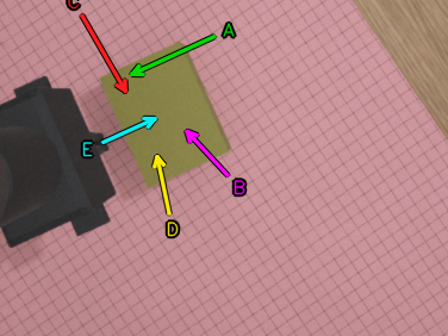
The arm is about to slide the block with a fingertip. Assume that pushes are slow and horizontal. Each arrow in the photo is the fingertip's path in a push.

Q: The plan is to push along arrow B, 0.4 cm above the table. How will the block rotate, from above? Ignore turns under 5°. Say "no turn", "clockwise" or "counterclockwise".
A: no turn
